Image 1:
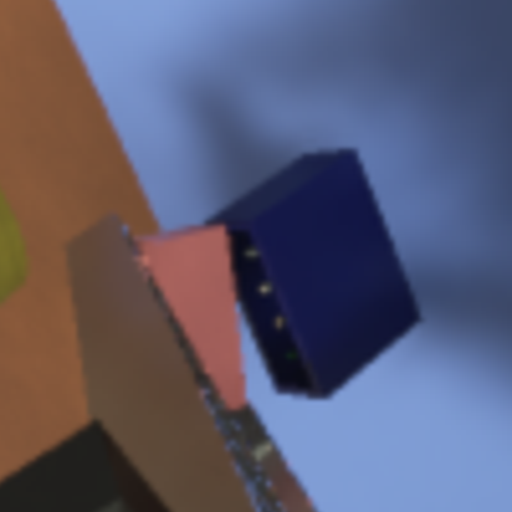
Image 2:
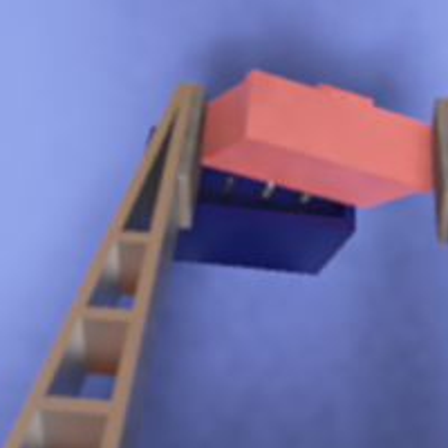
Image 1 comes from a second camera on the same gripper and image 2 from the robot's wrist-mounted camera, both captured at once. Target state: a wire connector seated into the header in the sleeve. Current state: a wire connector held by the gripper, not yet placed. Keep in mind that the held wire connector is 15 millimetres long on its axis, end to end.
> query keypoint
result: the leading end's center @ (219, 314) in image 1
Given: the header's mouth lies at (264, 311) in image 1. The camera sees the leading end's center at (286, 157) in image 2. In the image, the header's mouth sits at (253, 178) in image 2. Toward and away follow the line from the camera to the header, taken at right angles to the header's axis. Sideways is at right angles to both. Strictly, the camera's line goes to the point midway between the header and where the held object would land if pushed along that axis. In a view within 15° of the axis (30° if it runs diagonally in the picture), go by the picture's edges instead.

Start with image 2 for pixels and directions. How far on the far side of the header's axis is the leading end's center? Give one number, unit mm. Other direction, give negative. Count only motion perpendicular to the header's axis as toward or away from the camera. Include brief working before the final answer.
Image 2: leading end at (286, 157), header at (253, 178)
Image 1: leading end at (219, 314), header at (264, 311)
Let g be the gap along the axis, d the offset away from image 2's camera, and s the offset to the right in image 2
s ≈ 2.7 mm
In image 2 it looks 4.9 mm out along the axis: 0.4 g + 0.92 d - 0.02 s = 4.9
In image 1 it looks 5.7 mm out along the axis: 0.86 g + 0.33 d - 0.38 s = 5.7
Solving: g = 6.9 mm, d = 2.4 mm
=> 2.4
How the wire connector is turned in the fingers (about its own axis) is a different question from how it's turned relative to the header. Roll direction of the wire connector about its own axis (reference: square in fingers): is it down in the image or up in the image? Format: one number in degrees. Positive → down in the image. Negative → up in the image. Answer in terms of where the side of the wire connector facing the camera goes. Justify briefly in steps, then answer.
Across its leading end, its midline runs from (283, 186) to (289, 129)
Square in the fingers, that would run from (285, 186) to (288, 128)
So it's rolled about 3° up in the image
=> -3
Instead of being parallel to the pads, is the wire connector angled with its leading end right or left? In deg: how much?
left, 30°
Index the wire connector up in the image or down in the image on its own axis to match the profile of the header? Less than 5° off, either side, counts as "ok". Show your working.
Across its leading end, its midline runs from (283, 186) to (289, 129)
Matched to the header, that would run from (285, 186) to (288, 128)
So it's rolled about 2° up in the image
=> ok
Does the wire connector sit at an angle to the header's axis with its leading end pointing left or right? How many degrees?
left, 18°
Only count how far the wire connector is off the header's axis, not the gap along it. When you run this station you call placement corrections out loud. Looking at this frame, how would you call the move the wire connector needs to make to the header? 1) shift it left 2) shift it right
1
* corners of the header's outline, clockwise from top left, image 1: (212, 231), (248, 230), (315, 390), (278, 385)
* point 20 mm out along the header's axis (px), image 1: (166, 381)
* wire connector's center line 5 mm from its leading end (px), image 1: (194, 322)
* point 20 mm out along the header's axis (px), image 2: (282, 124)
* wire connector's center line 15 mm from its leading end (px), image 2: (343, 132)
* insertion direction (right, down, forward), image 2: [-0.18, 0.49, 0.85]
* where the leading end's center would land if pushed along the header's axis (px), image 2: (276, 174)
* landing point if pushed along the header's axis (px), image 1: (252, 291)
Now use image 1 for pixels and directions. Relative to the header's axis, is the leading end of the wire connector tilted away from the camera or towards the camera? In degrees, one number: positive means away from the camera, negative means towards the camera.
12
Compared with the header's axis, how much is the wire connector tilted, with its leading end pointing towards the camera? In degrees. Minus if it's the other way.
-12
